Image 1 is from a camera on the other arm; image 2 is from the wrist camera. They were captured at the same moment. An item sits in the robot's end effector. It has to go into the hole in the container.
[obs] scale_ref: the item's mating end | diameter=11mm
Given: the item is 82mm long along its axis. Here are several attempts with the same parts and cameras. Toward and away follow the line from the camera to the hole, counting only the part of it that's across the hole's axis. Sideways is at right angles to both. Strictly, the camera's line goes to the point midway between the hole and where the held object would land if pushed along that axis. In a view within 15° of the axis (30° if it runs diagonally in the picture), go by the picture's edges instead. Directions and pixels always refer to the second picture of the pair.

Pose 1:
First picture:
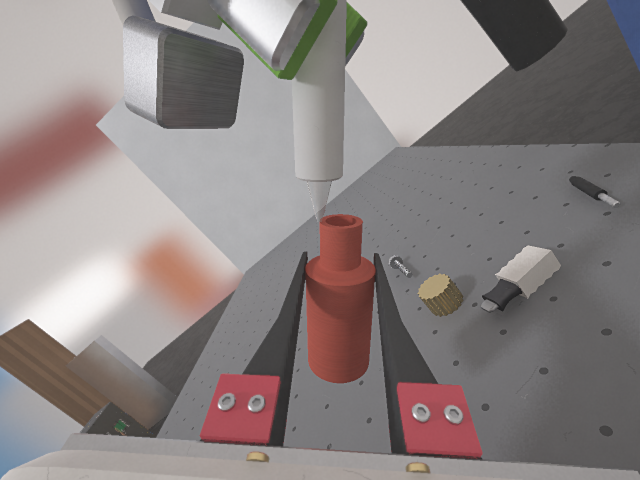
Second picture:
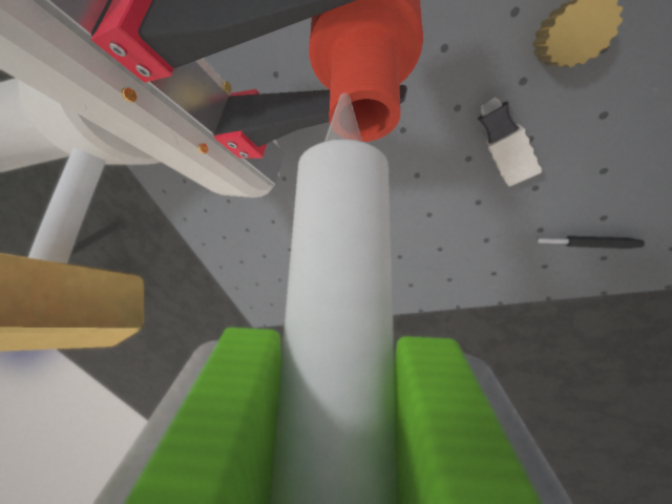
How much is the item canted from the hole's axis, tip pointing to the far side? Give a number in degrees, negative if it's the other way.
0
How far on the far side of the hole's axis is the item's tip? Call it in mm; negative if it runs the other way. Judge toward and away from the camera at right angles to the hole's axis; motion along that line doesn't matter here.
-8.0
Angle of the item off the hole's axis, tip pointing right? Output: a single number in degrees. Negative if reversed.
0
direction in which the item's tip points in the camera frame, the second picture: [0.05, -0.95, 0.30]

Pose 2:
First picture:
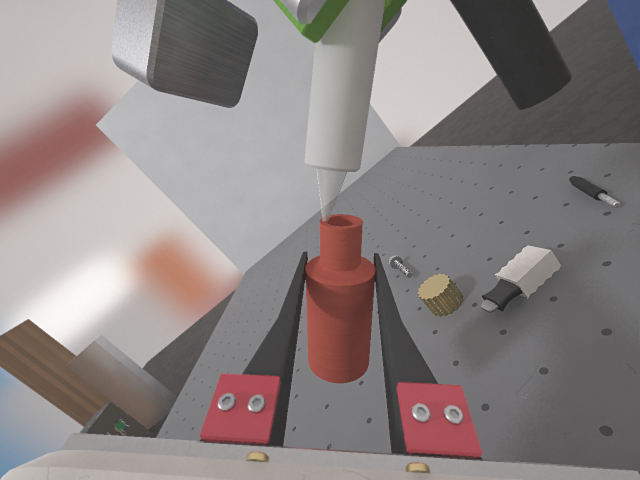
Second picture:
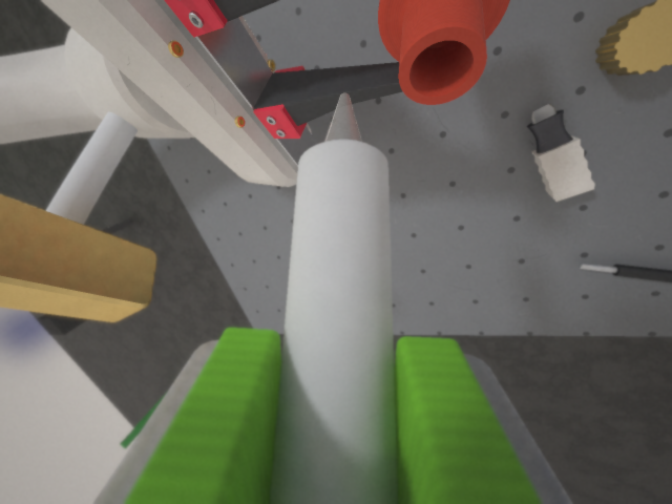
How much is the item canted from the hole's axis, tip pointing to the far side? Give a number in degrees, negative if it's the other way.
-5
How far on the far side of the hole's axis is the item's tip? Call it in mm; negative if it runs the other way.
0.4
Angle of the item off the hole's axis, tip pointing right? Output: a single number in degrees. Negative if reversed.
-6
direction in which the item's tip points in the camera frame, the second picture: [0.05, -0.95, 0.30]

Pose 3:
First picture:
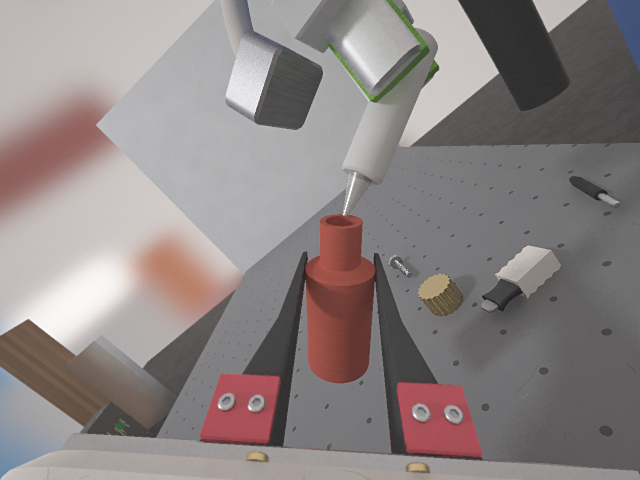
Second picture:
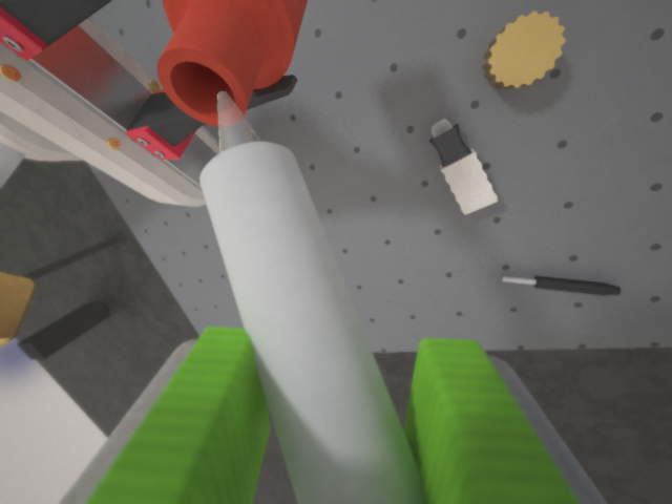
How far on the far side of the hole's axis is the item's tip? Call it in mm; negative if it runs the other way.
-3.1
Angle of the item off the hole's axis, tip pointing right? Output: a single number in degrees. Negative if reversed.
-29
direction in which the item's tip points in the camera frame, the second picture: [-0.36, -0.91, 0.20]

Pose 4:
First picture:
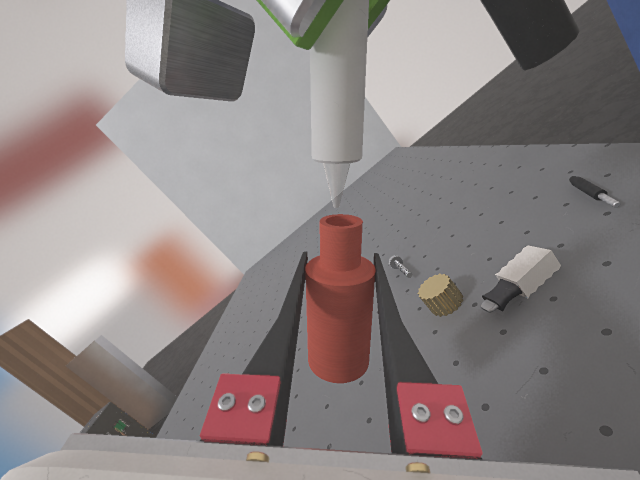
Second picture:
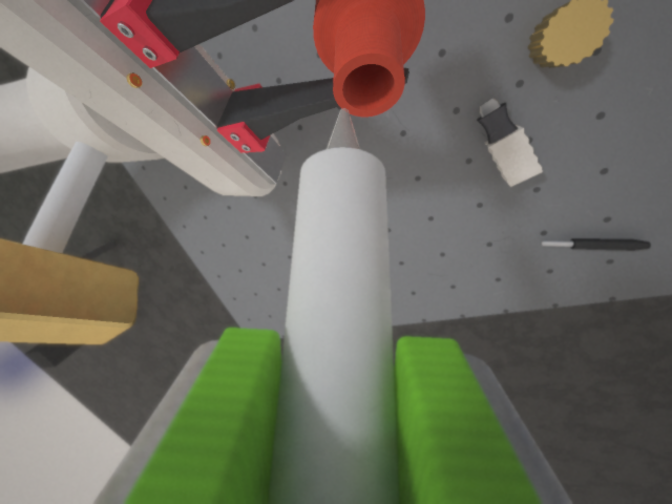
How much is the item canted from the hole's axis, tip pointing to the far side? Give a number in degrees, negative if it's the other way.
0
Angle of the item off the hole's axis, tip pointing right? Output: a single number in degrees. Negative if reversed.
0
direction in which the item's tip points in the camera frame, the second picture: [0.05, -0.93, 0.37]

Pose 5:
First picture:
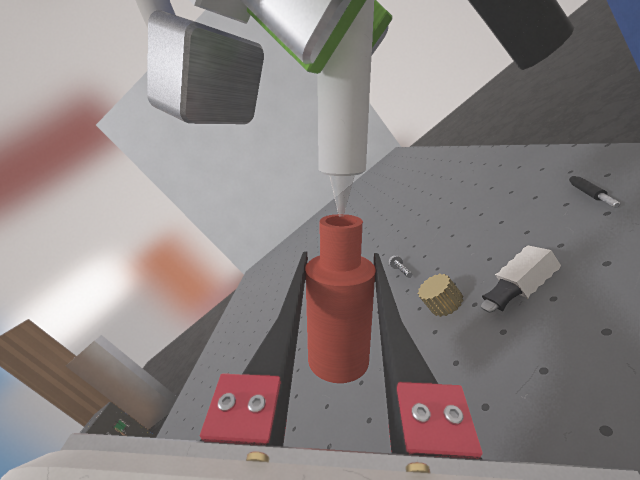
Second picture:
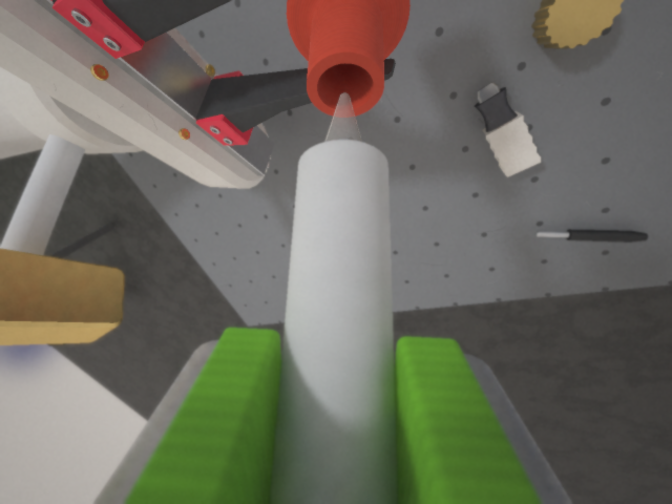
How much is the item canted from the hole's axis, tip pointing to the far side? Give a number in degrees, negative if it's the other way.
0
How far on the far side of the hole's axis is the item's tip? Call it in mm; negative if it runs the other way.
0.0
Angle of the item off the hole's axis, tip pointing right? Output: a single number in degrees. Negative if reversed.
0
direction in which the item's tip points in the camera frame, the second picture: [0.05, -0.95, 0.30]
